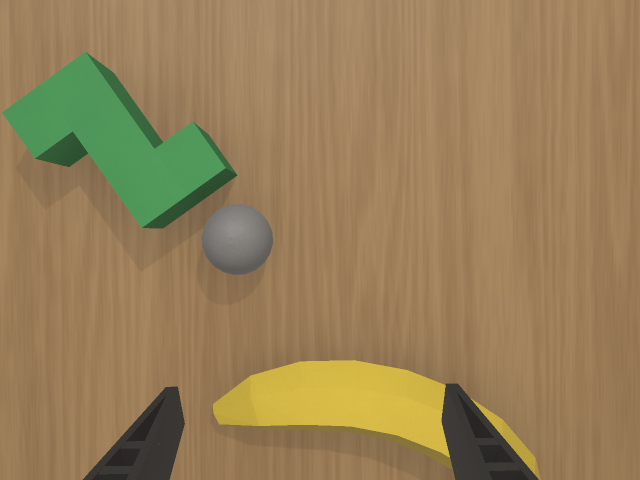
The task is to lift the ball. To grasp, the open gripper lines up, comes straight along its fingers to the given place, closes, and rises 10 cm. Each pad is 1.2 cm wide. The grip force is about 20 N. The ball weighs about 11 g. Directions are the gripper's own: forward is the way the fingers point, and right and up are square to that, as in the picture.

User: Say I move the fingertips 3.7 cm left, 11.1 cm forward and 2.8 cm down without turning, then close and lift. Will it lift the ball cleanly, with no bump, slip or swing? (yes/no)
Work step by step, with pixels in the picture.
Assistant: Open fingertips: (171, 276) and (307, 274)
Their height above the table: 1.2 cm
Way in: clear.
The fingers overlap it by 0.8 cm from their tips.
They meet a corner or a slope.
That's too steep for friction to hold.
Answer: no

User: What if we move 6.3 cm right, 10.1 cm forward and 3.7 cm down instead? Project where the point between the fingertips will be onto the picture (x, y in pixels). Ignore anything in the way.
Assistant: (456, 302)

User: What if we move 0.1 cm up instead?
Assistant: (311, 402)

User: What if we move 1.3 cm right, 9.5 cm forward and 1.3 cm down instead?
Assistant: (347, 262)

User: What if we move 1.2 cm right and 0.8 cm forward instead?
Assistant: (357, 381)
